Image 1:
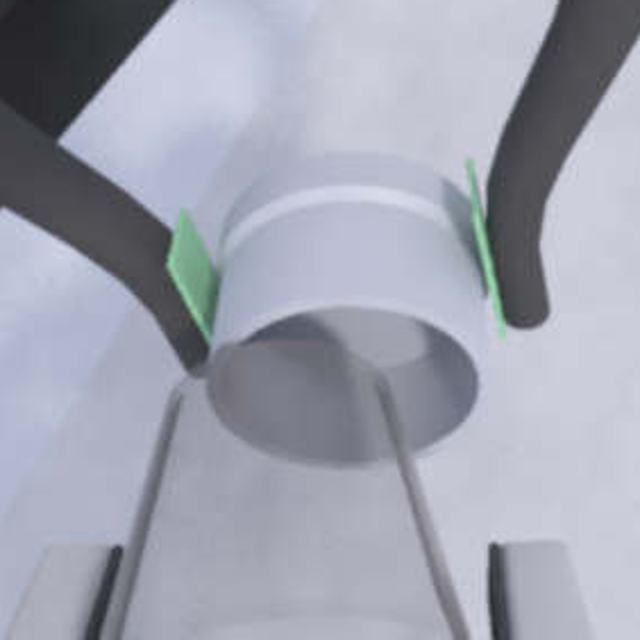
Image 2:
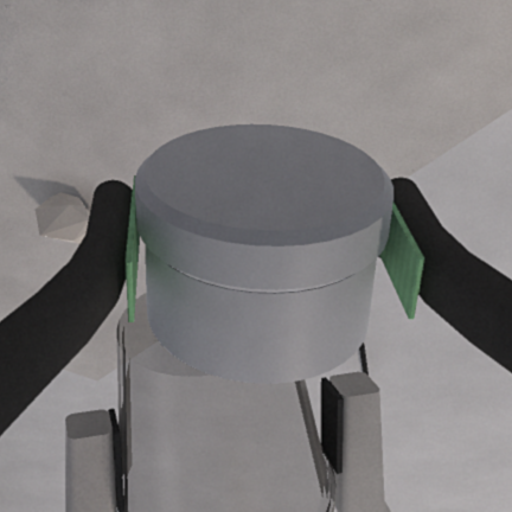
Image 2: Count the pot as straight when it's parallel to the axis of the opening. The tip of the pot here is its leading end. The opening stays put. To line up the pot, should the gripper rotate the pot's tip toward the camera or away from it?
Rotate the tip 2.8° toward the camera.
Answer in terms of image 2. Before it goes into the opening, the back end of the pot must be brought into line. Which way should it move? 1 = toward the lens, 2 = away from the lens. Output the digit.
2
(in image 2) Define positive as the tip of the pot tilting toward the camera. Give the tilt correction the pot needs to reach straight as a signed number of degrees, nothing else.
2.8
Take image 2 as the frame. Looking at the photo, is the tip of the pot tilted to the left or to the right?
To the left.
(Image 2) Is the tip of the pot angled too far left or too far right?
Too far left
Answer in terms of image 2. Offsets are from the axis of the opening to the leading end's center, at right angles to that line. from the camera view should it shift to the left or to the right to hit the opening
to the right
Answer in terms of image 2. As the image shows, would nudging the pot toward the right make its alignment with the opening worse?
No
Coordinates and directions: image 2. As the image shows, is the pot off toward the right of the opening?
No
